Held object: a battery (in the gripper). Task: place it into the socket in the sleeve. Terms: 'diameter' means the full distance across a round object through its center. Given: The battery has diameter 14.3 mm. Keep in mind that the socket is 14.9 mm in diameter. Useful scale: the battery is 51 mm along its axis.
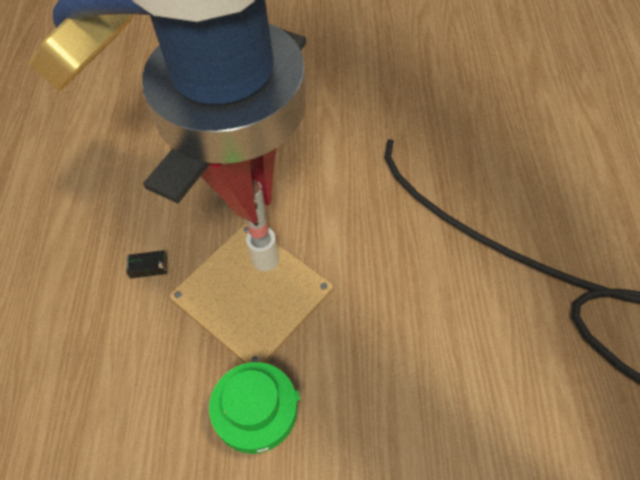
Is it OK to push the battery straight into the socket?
Yes. It's lined up and straight, so slide it straight in.
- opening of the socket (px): (260, 238)
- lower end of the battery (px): (258, 230)
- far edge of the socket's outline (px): (258, 230)
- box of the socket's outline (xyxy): [250, 229, 270, 246]
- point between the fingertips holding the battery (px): (254, 210)
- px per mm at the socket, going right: 1.4
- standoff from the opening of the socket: 10.2 mm
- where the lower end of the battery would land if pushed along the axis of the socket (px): (260, 237)
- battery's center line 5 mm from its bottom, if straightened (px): (257, 226)
